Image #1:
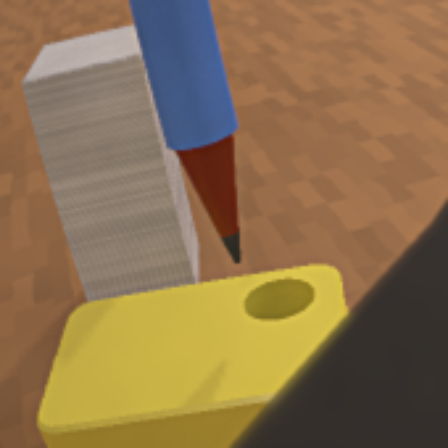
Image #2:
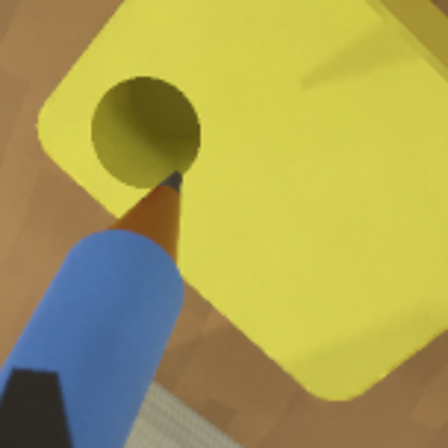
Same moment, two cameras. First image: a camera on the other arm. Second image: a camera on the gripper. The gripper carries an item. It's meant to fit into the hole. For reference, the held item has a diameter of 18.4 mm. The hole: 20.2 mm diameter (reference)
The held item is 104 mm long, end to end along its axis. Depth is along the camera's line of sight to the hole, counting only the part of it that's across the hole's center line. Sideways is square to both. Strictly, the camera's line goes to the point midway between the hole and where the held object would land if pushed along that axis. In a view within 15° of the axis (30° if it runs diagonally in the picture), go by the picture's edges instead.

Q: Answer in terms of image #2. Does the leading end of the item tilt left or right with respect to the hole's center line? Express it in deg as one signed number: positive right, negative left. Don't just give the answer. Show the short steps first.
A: Leading end at (176, 176)
50 mm back along its center line: (93, 345)
If it were straight, that would be at (94, 308)
The difference has a component of 0.4 px left
At about 7.29 px/mm, that's 0.4 / 7.29 = 0.1 mm
Its tail end leans asin(0.1 / 50) = 0° that way
Answer: 0
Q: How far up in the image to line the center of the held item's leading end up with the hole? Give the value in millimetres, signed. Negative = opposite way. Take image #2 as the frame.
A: +0.7
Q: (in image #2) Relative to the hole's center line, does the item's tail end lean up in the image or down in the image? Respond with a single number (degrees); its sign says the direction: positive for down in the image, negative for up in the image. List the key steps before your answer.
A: Leading end at (176, 176)
50 mm back along its center line: (93, 345)
If it were straight, that would be at (94, 308)
The difference has a component of 38.3 px down in the image
At about 6.67 px/mm, that's 38.3 / 6.67 = 5.7 mm
Its tail end leans asin(5.7 / 50) = 7° that way, so its leading end points up in the image
Answer: +7
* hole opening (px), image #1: (279, 298)
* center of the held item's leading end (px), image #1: (237, 262)
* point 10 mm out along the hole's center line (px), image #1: (272, 267)
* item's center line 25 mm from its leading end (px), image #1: (212, 172)
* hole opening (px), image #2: (145, 134)
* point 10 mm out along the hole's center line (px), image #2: (131, 153)
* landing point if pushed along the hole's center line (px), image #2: (196, 144)
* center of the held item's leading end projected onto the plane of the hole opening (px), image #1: (250, 313)
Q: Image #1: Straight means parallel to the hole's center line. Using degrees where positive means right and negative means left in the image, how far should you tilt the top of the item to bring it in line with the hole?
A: 3°
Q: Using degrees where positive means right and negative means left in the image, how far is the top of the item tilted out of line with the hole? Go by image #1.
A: -3°
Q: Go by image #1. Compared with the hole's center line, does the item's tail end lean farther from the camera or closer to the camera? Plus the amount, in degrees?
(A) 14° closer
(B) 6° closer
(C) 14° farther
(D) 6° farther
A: D
